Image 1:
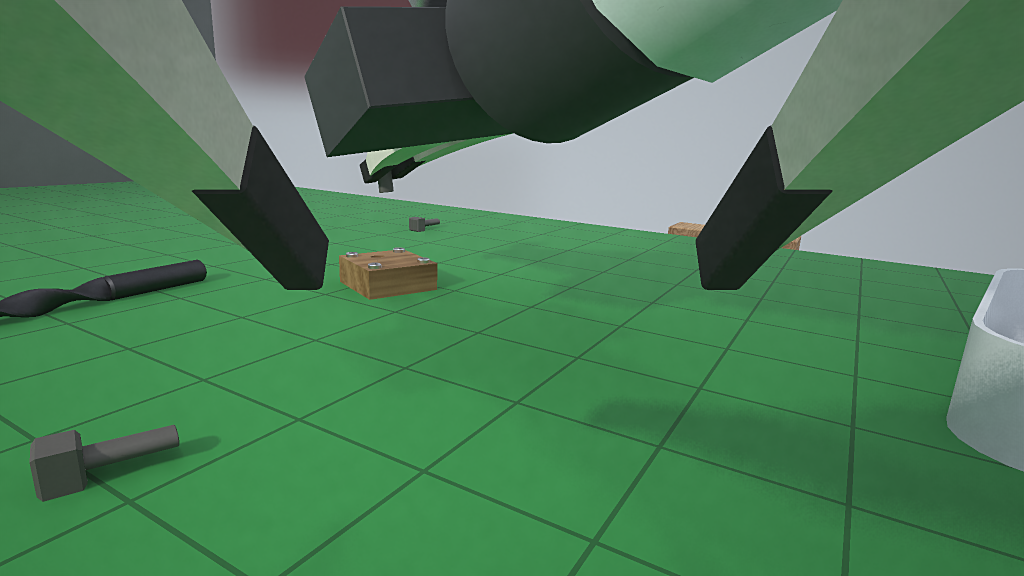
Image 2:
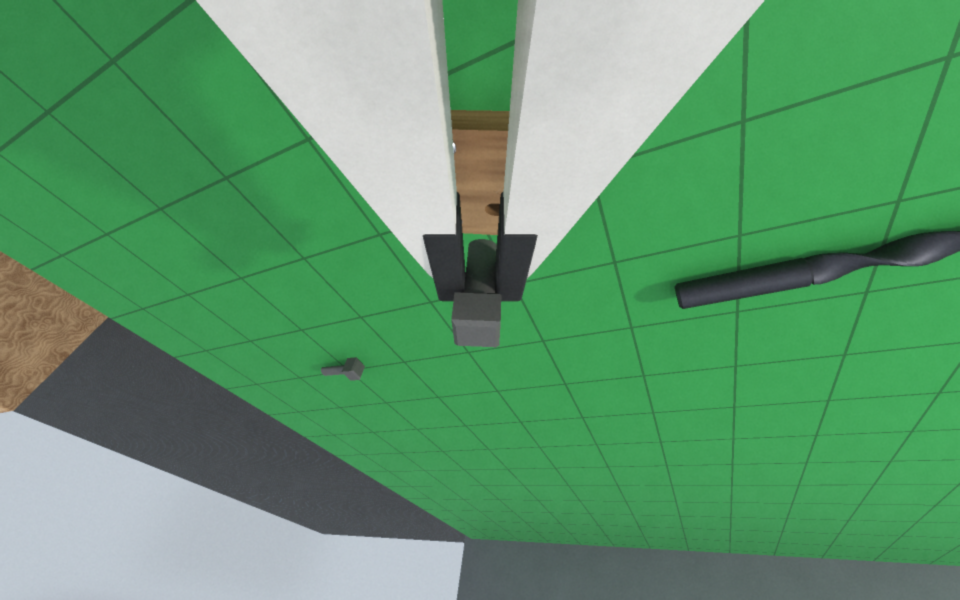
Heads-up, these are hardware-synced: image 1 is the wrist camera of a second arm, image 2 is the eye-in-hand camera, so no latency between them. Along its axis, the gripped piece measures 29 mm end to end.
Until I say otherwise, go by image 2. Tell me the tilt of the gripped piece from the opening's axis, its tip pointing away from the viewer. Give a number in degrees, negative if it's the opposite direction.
-6
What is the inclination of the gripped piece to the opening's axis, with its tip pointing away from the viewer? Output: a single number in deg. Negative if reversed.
-6
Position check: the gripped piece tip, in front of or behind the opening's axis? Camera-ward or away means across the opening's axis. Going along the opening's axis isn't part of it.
In front
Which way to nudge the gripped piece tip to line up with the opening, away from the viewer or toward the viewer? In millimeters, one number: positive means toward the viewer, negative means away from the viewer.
-13.7
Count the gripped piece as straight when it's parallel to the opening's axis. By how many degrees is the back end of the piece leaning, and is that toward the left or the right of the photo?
5°, toward the right.
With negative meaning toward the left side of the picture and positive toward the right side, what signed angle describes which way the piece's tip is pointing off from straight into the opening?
-5°
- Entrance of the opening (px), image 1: (377, 256)
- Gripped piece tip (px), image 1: (386, 192)
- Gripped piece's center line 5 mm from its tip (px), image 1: (385, 182)
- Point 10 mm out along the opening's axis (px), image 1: (377, 238)
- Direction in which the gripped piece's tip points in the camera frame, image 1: [0.08, 0.97, 0.22]
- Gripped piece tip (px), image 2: (482, 245)
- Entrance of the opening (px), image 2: (495, 209)
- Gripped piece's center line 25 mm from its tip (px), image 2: (477, 321)
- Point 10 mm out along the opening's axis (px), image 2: (492, 226)
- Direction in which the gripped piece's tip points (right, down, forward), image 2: [0.06, -0.81, 0.59]
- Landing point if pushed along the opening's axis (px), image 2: (496, 175)
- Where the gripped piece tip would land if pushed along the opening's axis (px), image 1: (387, 261)
